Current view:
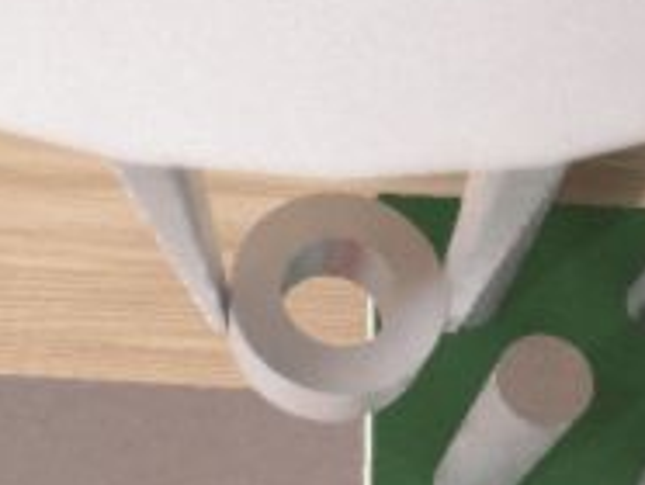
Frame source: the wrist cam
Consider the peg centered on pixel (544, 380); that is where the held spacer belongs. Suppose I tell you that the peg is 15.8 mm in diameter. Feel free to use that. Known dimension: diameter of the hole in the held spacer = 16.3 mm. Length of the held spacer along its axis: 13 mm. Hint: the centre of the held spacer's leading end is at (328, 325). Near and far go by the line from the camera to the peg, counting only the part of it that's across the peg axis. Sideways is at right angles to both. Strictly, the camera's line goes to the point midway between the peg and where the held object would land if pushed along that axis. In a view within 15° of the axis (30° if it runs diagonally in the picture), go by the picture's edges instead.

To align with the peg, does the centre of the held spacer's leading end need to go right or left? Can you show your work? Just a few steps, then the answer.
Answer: Leading end at (328, 325), peg at (544, 380)
Gap along the axis ≈ 9.3 mm
Pushed straight on, it lands at (325, 349)
Its miss has a component of 214.0 px left
Scale that way ≈ 6.25 px/mm
Offset = 214.0 / 6.25 = 34.2 mm
=> right
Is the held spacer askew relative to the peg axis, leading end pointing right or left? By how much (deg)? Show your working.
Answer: Leading end at (328, 325)
10 mm back along its center line: (337, 299)
If it were straight, that would be at (332, 296)
The difference has a component of 5.1 px right
At about 7.0 px/mm, that's 5.1 / 7.0 = 0.7 mm
Its tail end leans asin(0.7 / 10) = 4° that way, so its leading end points left
=> 4 degrees left
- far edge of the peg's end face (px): (560, 338)
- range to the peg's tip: 16.5 cm
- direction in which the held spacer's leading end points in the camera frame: [-0.11, 0.26, 0.96]
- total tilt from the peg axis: 4 degrees
